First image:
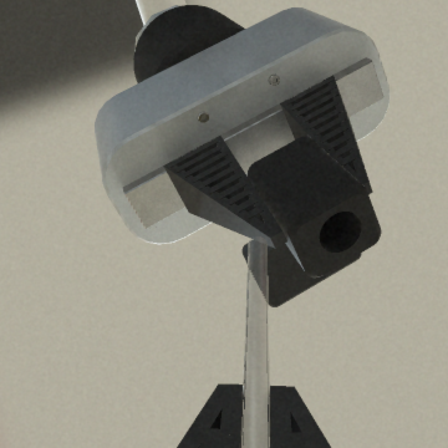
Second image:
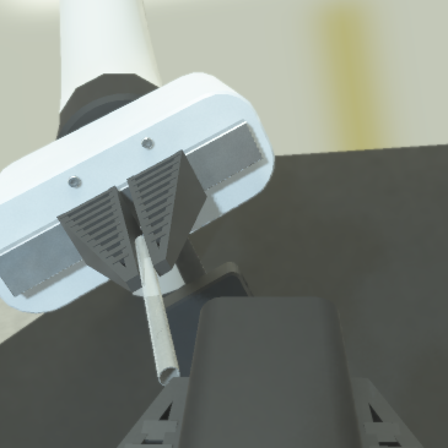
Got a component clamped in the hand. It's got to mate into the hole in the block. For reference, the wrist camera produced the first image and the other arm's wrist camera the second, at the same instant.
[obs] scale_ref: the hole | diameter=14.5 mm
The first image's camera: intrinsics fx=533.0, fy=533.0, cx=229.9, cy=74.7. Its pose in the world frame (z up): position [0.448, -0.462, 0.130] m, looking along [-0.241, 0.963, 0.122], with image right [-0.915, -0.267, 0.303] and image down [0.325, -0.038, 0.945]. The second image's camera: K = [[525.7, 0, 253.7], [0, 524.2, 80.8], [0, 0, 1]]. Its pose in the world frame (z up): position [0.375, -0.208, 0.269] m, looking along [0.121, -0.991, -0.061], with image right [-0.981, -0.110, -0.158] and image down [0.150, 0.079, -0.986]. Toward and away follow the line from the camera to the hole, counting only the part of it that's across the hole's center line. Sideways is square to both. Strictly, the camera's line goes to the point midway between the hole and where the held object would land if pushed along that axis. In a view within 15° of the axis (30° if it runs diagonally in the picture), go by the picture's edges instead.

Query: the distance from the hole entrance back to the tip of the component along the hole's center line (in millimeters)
8.3 mm
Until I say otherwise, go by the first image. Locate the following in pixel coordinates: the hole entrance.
(340, 232)
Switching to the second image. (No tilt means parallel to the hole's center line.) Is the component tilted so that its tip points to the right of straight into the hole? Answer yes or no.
yes
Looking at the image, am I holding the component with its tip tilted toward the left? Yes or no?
No
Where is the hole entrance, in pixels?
(273, 342)
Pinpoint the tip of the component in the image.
(169, 376)
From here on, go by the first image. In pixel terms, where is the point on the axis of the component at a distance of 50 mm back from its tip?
(256, 406)
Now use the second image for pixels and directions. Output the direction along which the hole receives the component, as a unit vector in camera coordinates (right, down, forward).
[-0.02, 0.31, -0.95]
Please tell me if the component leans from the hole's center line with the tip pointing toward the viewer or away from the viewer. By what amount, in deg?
Toward, 10 degrees
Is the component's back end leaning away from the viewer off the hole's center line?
Yes
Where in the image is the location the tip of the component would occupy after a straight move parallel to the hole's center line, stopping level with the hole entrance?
(162, 407)
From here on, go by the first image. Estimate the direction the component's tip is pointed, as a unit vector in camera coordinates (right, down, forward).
[0.06, -0.30, 0.95]
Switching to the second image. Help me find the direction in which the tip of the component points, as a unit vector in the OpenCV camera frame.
[0.29, 0.16, -0.94]
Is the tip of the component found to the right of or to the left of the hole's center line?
Left
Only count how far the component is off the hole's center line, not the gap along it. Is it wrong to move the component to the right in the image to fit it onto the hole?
No
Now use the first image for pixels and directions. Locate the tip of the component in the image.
(257, 244)
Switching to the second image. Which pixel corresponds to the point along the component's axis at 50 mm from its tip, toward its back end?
(147, 271)
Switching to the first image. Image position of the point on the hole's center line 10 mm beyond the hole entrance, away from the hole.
(357, 251)
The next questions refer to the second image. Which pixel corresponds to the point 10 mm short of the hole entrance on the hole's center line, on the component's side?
(272, 308)
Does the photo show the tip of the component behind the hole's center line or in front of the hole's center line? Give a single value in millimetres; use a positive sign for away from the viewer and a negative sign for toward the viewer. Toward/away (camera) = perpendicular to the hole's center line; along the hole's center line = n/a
21.6
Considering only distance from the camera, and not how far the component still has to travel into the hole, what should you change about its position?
Move it closer to the camera
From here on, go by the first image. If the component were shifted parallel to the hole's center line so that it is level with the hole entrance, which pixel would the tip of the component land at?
(248, 228)
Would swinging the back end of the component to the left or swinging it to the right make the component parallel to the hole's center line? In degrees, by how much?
Right, 17 degrees
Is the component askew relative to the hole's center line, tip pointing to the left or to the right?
Right
